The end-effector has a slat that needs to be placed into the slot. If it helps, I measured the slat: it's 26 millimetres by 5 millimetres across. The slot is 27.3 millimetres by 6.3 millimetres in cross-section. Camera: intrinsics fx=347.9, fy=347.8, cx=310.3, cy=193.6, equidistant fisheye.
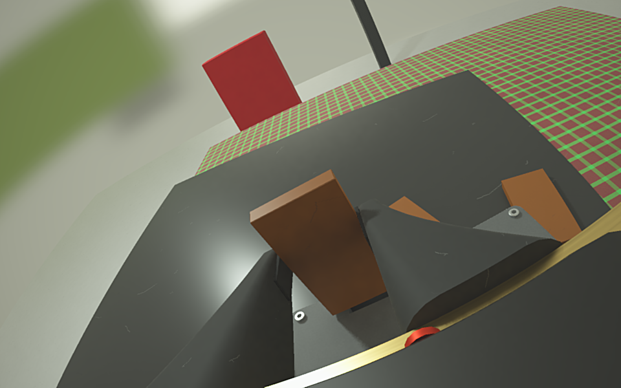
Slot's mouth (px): (380,292)
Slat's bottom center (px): (362,296)
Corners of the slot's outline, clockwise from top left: (346,301), (410,271), (416,283), (349,313)
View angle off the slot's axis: 41°
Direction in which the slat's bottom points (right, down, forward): [0.45, 0.69, 0.57]
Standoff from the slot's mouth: 0.002 m
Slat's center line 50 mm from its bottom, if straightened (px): (304,194)
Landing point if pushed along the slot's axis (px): (364,299)

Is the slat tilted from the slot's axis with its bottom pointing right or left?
Right

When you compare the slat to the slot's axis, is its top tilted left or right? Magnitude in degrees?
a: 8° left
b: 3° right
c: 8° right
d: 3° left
d

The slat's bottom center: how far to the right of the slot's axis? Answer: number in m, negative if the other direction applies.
-0.007

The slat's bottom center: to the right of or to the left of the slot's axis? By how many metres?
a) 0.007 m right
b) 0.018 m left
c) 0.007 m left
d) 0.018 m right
c

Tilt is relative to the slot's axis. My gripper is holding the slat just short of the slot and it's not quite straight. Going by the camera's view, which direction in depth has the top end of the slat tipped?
Toward the camera

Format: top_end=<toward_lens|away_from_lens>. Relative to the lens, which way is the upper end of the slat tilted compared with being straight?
top_end=toward_lens

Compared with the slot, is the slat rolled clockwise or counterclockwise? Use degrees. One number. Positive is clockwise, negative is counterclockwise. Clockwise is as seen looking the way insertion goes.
1
